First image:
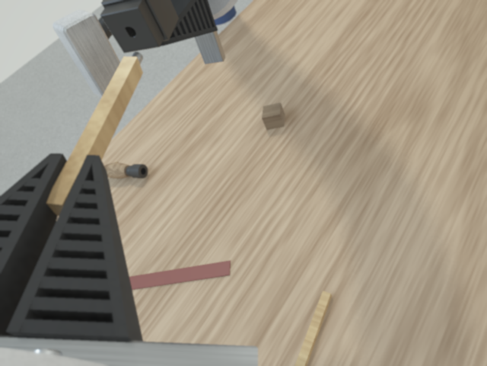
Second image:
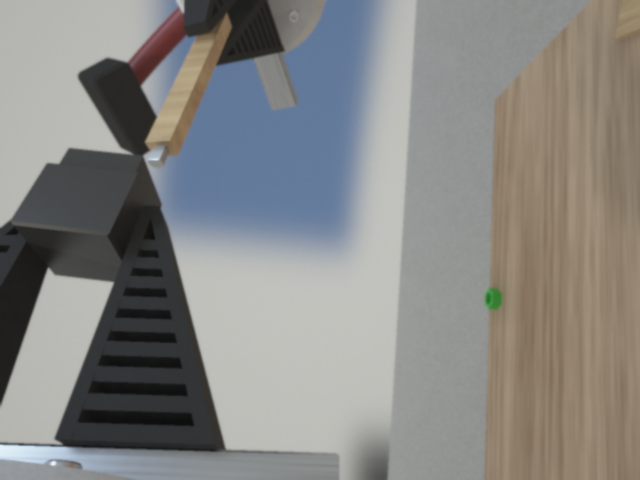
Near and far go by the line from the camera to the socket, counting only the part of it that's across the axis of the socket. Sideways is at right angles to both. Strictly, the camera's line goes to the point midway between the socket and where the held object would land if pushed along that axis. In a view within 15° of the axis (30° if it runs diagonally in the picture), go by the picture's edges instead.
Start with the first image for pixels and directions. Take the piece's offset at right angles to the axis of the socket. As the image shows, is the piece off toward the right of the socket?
Yes
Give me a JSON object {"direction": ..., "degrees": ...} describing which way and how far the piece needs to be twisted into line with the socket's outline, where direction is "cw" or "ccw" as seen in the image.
{"direction": "ccw", "degrees": 12}
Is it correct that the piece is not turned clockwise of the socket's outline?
No
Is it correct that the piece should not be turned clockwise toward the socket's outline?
Yes
